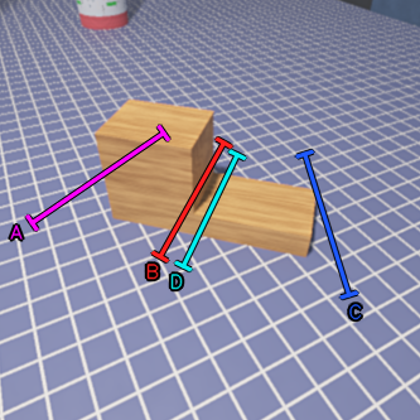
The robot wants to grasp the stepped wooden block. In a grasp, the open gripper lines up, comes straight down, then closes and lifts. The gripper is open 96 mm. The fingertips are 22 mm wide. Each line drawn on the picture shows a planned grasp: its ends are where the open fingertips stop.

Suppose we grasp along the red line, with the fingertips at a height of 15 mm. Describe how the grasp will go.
It's held firmly, and lifts cleanly.
